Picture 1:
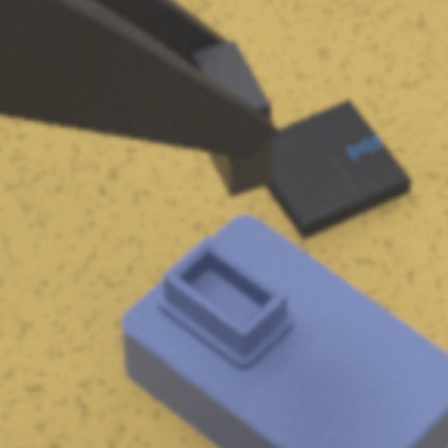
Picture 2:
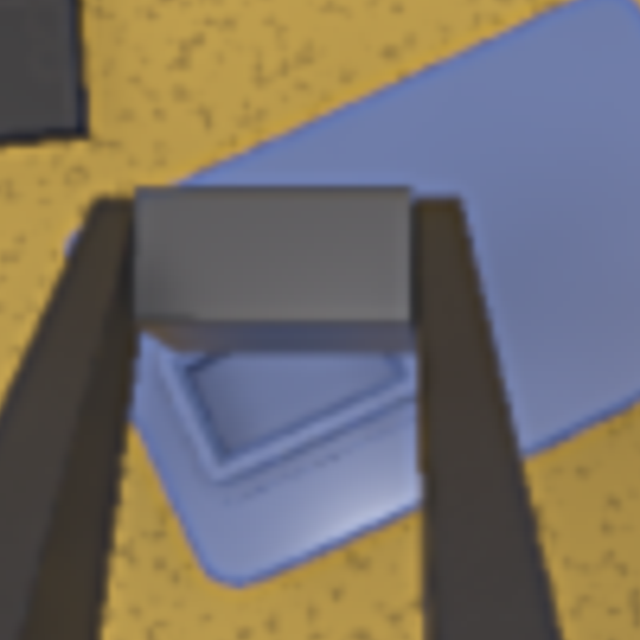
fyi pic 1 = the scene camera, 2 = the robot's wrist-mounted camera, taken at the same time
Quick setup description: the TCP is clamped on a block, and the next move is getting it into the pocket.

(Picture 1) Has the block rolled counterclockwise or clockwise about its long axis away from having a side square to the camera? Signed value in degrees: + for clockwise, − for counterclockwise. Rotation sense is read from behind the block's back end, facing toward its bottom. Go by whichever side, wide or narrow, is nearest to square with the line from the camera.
-21
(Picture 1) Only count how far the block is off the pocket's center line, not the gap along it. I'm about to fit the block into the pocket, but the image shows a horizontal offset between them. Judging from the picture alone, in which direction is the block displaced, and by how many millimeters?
Right, 2 mm.
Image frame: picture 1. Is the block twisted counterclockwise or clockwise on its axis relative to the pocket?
Clockwise
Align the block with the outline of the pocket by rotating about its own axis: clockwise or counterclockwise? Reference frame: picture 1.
Counterclockwise
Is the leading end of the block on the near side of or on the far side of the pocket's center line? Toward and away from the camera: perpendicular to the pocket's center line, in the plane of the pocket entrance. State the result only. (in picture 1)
Near side
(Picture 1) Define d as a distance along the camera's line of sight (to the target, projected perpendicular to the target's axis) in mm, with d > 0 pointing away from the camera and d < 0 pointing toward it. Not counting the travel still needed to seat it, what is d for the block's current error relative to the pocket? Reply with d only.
-3
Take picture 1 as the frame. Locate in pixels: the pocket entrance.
(225, 283)
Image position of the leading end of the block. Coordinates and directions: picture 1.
(234, 159)
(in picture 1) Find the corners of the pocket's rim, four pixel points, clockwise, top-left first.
(178, 273), (208, 247), (273, 294), (243, 321)
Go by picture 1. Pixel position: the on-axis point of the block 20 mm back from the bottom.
(232, 106)
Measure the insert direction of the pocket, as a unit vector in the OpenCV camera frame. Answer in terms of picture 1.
[-0.06, 0.61, 0.79]
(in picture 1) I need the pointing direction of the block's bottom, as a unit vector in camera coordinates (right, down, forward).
[-0.03, 0.61, 0.79]
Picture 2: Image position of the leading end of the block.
(295, 298)
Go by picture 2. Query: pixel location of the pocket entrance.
(289, 370)
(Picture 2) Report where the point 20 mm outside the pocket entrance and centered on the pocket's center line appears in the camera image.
(280, 351)
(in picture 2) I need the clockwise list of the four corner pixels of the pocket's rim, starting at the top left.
(182, 365), (354, 287), (396, 373), (223, 453)
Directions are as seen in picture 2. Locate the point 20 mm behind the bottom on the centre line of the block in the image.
(280, 271)
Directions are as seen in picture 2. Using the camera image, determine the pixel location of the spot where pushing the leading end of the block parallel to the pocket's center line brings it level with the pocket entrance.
(318, 362)
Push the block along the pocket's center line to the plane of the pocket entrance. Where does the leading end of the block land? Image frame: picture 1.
(234, 292)
